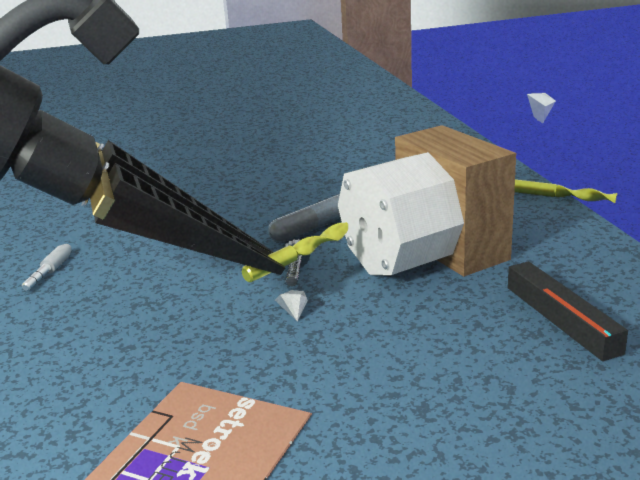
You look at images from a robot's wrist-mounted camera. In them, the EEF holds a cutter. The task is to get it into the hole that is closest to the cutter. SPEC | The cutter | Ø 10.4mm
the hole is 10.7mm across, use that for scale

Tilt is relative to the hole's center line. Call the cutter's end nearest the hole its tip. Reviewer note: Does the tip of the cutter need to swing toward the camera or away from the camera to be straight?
The tip needs to swing 10.8° toward the camera.

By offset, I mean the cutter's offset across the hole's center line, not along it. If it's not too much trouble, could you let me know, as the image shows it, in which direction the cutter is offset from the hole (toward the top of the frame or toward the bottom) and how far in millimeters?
Toward the top of the frame, 1.3 mm

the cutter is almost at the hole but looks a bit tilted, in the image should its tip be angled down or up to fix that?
its tip should be angled down.

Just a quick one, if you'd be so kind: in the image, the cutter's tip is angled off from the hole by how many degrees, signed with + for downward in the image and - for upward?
-6.7°

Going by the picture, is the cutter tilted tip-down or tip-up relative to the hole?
tip-up
